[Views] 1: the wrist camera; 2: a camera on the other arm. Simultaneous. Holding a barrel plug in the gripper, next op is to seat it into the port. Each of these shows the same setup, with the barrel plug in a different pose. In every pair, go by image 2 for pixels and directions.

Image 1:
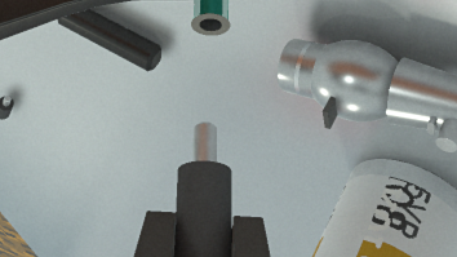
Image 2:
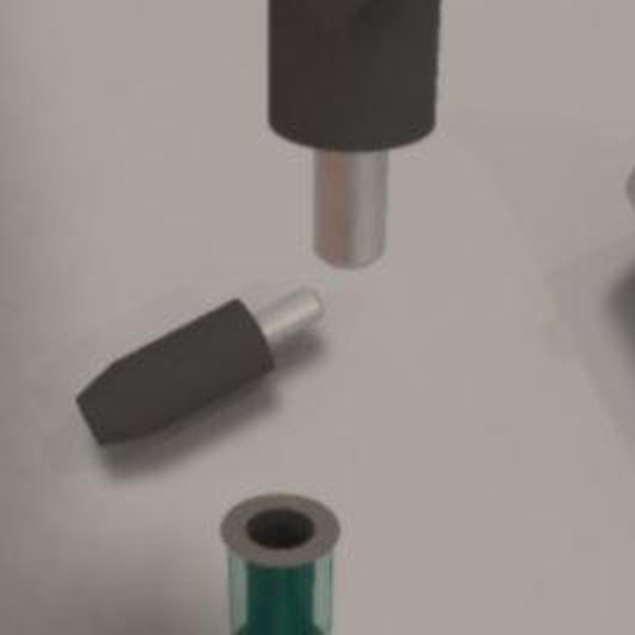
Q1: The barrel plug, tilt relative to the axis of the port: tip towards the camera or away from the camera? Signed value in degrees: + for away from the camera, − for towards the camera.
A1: -1
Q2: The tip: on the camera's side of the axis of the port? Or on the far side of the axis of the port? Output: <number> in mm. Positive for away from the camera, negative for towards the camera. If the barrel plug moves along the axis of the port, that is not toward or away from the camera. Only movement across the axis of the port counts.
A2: 0
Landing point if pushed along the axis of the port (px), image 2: (341, 527)

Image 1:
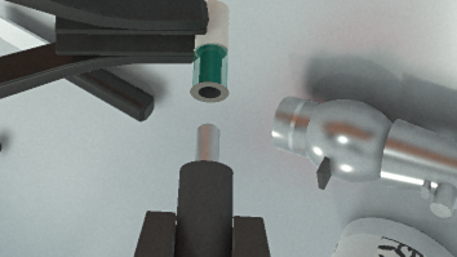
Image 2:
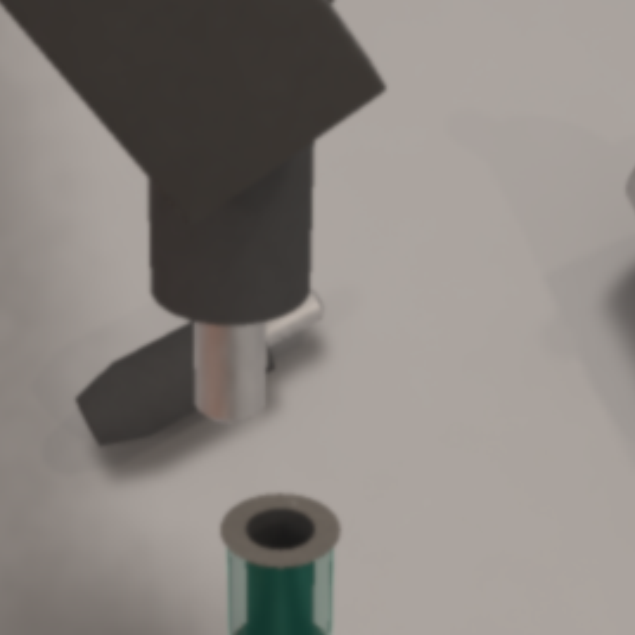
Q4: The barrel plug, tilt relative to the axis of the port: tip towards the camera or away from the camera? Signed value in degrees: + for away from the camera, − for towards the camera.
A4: 0
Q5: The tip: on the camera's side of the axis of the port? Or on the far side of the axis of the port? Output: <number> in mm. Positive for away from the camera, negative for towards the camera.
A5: 0
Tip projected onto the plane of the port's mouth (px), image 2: (232, 532)
